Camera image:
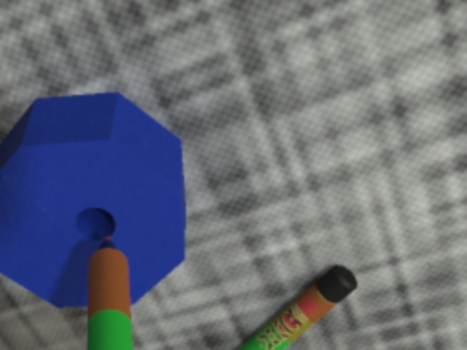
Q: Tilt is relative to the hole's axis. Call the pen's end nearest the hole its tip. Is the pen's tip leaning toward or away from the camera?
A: It's leaning away from the camera.
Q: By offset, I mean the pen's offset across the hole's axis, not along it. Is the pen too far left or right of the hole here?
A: right
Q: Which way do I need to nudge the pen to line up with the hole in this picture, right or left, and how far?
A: Left, 4 mm
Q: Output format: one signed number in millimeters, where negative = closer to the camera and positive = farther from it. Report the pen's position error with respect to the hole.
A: -4
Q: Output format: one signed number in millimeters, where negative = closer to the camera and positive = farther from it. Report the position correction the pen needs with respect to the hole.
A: 4
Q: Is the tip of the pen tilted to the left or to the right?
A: The tip is tilted to the left.
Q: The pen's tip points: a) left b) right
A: a
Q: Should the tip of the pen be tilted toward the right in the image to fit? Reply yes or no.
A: yes
